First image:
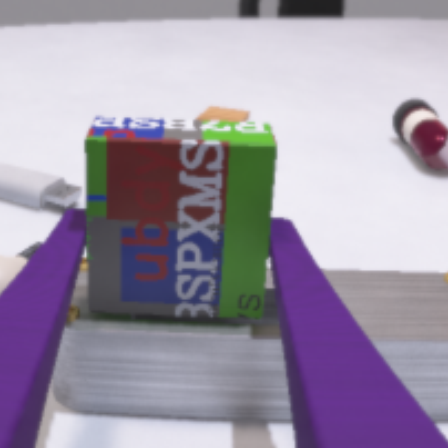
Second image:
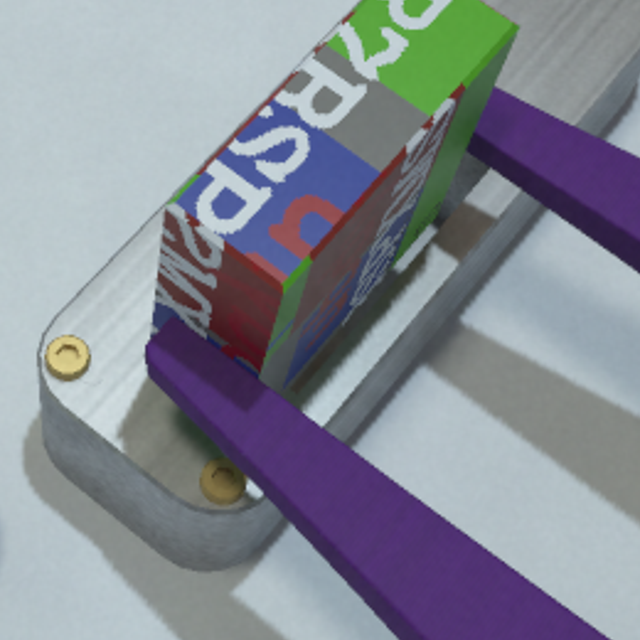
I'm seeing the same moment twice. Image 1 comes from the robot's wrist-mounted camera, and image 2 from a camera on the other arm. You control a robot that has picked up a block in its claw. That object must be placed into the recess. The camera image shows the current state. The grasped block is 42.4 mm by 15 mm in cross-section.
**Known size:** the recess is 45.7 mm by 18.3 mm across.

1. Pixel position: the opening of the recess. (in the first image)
[223, 303]

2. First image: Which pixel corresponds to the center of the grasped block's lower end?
[175, 301]

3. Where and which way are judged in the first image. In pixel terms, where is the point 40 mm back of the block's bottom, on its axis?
[181, 152]

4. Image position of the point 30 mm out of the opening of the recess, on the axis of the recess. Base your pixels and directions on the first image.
[231, 194]

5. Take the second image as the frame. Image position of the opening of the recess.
[345, 232]

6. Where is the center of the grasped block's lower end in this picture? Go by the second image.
[294, 295]

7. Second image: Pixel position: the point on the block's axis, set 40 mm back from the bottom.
[341, 137]

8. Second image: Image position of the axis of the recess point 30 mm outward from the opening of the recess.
[384, 111]

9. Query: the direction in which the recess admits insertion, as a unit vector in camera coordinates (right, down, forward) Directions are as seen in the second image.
[-0.04, 0.46, 0.89]

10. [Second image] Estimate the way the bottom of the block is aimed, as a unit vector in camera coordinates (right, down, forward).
[-0.05, 0.44, 0.89]

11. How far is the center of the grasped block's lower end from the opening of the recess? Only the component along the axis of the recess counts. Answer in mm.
0.4 mm

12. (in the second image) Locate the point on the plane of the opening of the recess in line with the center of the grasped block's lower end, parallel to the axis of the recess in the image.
[294, 296]

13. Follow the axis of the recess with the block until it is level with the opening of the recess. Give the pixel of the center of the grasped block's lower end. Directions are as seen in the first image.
[175, 302]

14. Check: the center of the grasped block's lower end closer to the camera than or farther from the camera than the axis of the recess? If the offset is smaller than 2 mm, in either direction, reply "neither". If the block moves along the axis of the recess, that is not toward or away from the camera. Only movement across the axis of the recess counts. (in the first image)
neither

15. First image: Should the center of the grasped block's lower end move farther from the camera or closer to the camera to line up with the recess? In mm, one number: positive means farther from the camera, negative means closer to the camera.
0.8

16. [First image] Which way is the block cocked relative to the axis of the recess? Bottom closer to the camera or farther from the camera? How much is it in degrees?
farther, 1°

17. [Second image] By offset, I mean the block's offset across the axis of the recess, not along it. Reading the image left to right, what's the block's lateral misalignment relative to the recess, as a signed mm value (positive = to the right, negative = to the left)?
-4.2 mm

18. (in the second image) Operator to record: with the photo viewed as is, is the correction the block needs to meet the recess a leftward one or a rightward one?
Rightward
